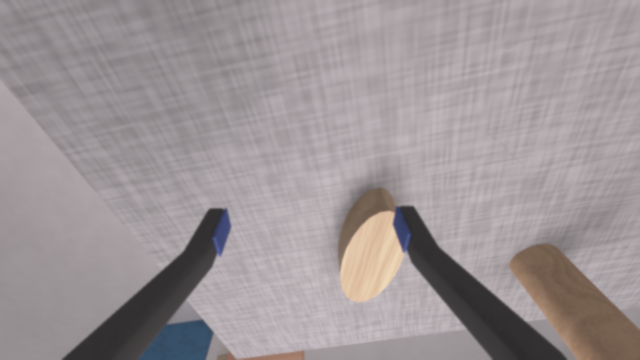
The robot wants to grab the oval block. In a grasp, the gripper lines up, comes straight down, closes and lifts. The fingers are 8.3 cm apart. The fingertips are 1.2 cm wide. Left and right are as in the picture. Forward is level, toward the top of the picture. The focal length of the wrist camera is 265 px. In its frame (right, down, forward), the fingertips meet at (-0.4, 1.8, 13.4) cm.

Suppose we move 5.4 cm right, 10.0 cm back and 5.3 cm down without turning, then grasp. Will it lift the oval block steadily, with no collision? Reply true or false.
true
